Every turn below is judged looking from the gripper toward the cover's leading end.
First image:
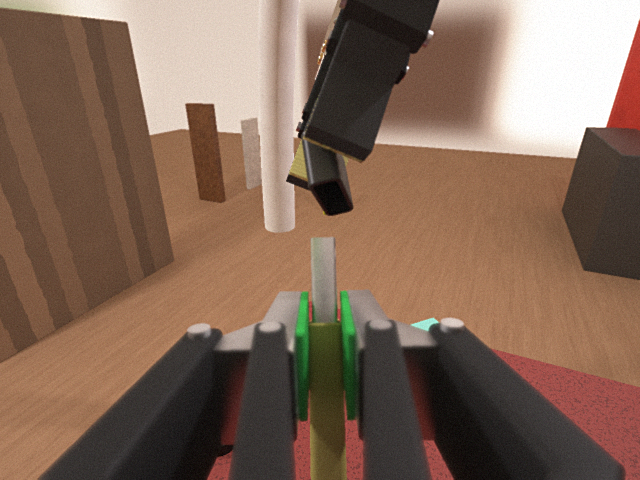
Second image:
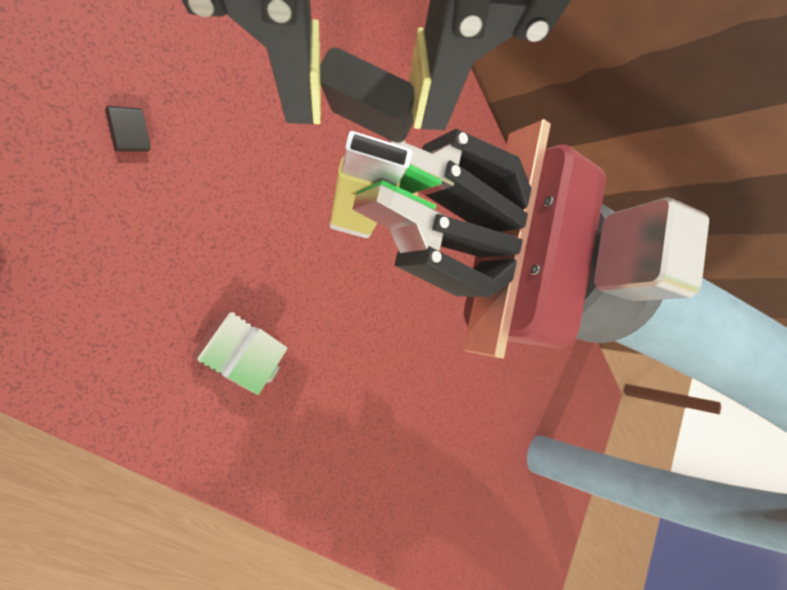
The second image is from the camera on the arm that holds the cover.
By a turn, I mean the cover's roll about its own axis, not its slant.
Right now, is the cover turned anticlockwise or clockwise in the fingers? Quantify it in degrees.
27.2° clockwise

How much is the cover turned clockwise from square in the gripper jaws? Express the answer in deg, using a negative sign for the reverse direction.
27.2

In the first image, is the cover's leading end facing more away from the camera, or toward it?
Toward

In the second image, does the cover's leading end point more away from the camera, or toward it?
Away
